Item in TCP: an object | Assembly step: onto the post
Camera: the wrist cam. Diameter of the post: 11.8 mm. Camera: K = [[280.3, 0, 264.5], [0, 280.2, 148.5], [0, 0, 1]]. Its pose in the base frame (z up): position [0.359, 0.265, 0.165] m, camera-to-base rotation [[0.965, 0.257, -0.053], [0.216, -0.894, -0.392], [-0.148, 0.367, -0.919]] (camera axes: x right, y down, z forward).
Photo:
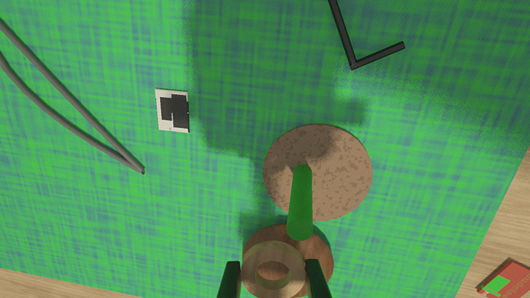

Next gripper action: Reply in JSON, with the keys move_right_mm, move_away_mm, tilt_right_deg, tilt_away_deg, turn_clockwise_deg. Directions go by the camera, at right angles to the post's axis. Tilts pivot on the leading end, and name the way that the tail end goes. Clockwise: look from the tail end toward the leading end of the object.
{"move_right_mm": 9.6, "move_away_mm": -9.3, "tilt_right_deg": -6, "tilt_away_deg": 4, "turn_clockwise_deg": 0}

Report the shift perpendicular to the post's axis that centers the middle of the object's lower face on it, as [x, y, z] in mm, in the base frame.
[7.9, 10.7, 0.0]

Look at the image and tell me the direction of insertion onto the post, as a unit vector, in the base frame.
[0.00, 0.00, -1.00]

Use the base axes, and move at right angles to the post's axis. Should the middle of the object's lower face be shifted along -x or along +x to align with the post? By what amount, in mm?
7.9 mm +x

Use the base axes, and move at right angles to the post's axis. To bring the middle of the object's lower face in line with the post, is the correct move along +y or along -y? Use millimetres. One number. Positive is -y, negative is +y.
-10.7
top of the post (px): (299, 230)
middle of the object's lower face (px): (273, 266)
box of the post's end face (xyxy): [286, 219, 312, 240]
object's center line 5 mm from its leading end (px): (272, 275)
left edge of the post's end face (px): (286, 228)
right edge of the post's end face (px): (312, 232)
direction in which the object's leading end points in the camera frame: [0.04, -0.32, 0.95]
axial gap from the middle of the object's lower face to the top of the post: 14.1 mm
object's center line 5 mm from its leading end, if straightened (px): (271, 275)
